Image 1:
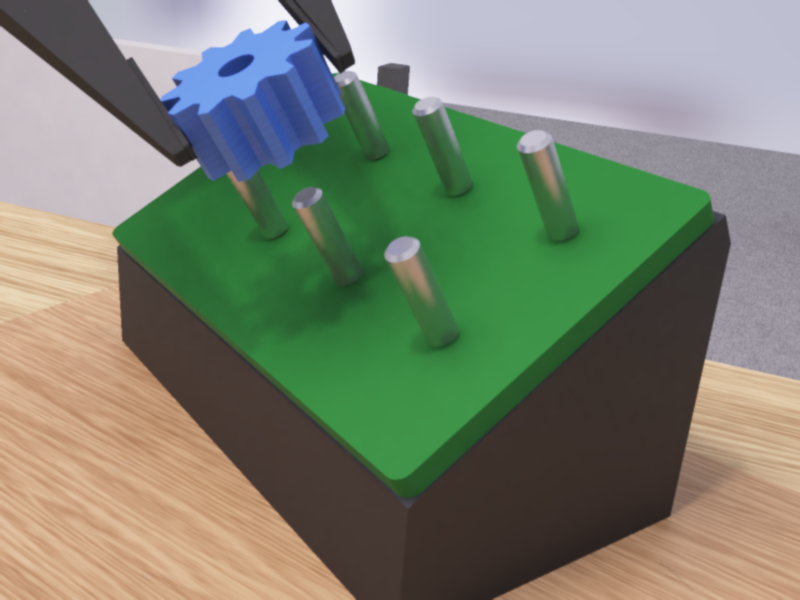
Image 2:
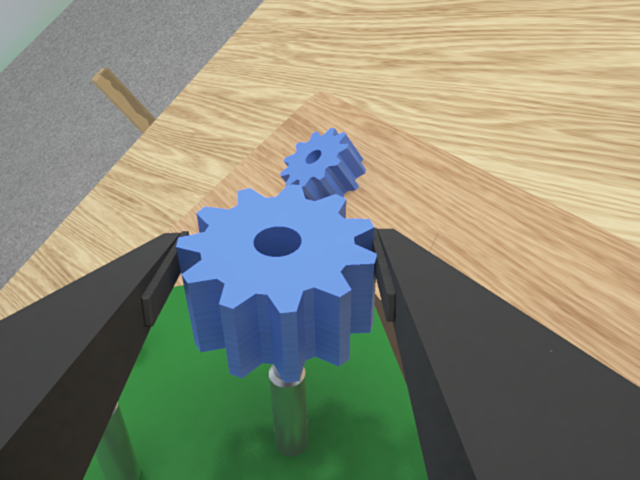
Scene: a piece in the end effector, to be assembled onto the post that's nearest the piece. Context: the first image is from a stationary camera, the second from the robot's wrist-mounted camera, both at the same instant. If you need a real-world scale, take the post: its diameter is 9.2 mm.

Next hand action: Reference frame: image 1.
It's lined up and straight, so guide it straight on.
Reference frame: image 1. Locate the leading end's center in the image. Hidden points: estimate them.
(271, 131)
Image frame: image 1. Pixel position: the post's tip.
(305, 194)
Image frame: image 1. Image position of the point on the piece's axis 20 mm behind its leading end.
(236, 66)
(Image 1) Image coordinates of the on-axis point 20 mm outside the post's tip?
(273, 136)
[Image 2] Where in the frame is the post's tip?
(286, 369)
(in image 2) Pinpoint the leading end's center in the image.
(282, 309)
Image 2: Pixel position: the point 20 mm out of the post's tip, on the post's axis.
(283, 313)
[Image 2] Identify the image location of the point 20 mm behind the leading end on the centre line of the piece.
(277, 242)
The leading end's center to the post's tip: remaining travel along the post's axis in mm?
21.3 mm
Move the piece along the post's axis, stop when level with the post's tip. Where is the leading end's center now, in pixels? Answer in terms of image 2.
(286, 370)
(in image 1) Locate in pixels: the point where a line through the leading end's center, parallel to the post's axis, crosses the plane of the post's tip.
(305, 194)
